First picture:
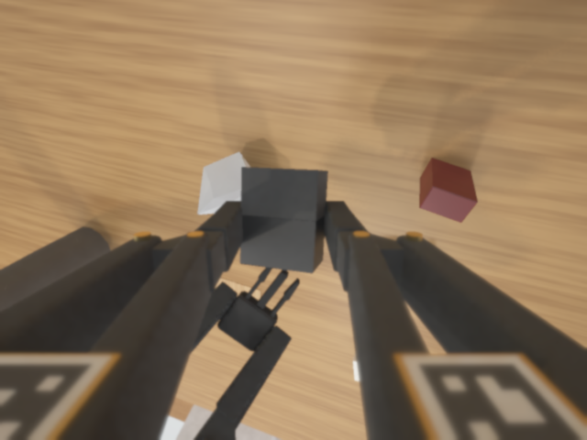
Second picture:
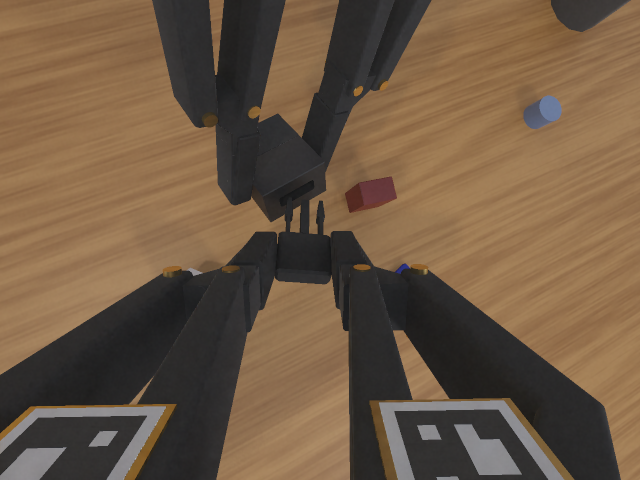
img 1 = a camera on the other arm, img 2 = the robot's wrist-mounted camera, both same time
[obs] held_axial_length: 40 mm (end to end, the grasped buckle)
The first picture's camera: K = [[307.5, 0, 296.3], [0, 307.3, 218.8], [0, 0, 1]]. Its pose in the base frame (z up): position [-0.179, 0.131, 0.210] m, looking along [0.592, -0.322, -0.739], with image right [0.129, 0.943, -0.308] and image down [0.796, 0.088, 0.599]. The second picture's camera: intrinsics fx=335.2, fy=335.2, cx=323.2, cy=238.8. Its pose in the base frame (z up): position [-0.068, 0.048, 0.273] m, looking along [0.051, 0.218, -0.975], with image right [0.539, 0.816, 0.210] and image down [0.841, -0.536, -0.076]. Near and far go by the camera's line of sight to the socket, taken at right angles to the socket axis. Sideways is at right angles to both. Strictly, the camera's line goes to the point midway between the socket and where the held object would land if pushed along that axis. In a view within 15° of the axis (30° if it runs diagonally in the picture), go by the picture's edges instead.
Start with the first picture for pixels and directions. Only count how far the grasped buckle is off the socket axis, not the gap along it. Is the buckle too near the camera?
No
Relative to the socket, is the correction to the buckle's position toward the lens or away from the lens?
Toward the lens
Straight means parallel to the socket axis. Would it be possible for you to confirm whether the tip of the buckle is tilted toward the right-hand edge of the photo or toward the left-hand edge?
It is tilted toward the right-hand edge.
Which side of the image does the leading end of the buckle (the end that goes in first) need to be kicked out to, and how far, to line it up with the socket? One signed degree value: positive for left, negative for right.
34.1°
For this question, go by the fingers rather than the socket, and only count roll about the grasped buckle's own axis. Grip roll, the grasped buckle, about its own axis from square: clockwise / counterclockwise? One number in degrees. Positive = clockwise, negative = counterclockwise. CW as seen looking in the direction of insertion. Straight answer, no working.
8.6
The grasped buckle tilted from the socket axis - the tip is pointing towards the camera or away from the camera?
Towards
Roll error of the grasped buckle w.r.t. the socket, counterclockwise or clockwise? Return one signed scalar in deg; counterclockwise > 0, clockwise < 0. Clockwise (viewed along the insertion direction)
-14.1
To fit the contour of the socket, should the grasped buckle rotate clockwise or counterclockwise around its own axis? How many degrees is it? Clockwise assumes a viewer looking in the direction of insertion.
Counterclockwise, 14.1 deg
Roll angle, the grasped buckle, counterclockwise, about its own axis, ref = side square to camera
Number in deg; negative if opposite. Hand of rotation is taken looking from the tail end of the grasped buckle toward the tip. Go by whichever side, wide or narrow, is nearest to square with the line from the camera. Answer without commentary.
-7.7
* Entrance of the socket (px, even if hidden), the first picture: (283, 262)
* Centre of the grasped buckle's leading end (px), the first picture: (285, 271)
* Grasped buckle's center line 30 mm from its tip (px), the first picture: (248, 320)
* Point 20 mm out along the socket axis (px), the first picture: (281, 305)
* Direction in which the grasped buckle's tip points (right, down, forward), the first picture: [0.60, -0.79, -0.15]
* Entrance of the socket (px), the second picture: (297, 193)
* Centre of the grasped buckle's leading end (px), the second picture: (304, 203)
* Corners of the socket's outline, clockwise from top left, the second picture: (278, 198), (313, 179), (314, 188), (281, 207)
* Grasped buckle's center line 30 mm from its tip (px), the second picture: (303, 257)
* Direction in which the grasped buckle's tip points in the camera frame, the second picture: [-0.02, -0.79, 0.62]
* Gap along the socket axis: 4.9 mm
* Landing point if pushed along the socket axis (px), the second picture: (299, 196)
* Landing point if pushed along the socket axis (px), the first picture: (286, 261)
